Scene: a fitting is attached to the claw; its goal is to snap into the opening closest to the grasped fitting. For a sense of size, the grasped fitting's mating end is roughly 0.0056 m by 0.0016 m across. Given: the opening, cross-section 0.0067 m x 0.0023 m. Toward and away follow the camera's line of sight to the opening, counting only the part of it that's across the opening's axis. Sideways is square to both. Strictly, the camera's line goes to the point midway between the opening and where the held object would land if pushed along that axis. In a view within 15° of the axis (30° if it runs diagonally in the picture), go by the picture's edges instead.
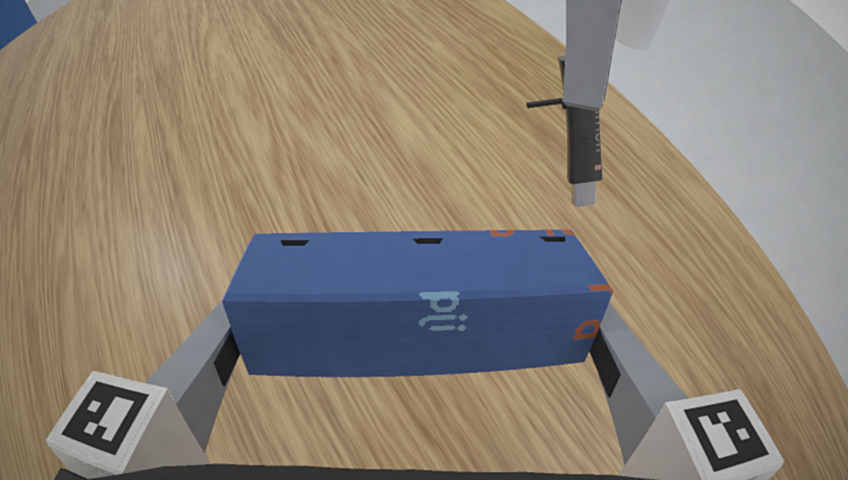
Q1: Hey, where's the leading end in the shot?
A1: (584, 204)
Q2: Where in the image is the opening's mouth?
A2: (554, 239)
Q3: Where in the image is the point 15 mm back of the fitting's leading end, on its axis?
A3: (583, 140)
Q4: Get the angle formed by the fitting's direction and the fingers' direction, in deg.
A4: 14
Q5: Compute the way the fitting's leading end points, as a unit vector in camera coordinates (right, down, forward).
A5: [0.22, 0.78, 0.58]
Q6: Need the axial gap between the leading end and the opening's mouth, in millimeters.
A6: 8.9
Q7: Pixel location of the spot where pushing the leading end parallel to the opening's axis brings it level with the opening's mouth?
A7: (575, 239)
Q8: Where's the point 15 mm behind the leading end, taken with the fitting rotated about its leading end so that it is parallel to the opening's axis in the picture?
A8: (599, 137)
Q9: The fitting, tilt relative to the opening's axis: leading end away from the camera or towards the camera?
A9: away
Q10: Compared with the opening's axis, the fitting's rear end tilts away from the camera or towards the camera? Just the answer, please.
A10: towards
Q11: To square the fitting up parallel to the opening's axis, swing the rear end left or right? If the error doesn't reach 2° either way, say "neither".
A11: right
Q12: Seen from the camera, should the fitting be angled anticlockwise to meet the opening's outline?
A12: Yes
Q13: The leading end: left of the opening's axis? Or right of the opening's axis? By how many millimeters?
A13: 4.8 mm right
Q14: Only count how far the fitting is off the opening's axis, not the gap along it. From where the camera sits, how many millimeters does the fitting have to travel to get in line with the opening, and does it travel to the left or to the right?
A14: 4.8 mm, to the left
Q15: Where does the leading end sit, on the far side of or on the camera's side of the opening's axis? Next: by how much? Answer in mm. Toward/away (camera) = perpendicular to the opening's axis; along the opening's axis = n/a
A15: 2.4 mm to the far side
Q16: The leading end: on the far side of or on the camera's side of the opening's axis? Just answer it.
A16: far side
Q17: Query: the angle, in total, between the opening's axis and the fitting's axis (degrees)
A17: 15
